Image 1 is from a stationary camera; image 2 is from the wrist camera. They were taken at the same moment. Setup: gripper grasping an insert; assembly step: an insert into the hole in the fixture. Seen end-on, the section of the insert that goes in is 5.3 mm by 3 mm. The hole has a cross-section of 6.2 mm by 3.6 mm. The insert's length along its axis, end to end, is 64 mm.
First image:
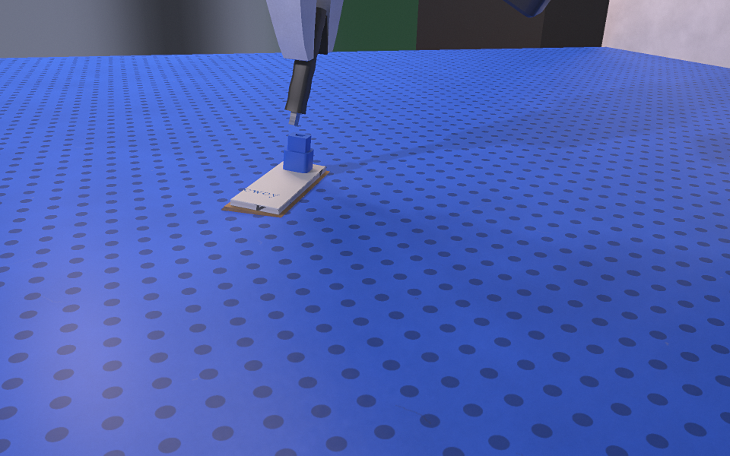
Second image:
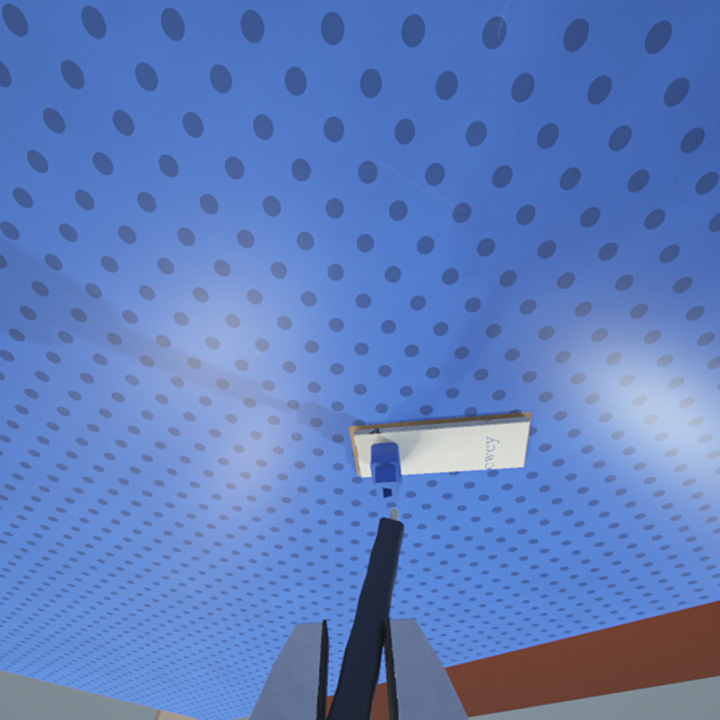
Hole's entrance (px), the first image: (299, 135)
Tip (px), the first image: (292, 124)
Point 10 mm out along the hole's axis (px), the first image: (300, 118)
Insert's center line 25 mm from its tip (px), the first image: (301, 80)
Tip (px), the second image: (395, 512)
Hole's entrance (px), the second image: (387, 492)
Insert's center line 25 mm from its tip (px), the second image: (380, 580)
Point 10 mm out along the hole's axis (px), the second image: (388, 515)
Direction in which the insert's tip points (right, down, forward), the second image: [0.28, -0.39, 0.88]
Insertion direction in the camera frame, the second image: [0.04, -0.44, 0.90]
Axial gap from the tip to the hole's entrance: 6.0 mm
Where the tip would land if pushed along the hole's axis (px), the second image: (394, 499)
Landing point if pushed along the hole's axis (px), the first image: (291, 135)
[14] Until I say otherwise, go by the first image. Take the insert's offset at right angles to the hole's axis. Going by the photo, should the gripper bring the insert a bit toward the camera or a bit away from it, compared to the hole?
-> A bit away from the camera, 0.8 mm.
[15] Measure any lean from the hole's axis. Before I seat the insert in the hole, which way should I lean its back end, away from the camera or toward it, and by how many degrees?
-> Toward the camera, by 11.6 degrees.
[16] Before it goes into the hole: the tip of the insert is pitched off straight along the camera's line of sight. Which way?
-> Toward the lens
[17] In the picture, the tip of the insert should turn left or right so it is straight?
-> right
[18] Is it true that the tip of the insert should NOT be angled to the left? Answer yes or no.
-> yes
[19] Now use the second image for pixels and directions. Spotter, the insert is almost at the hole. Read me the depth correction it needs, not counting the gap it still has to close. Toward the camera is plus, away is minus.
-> +3.8 mm
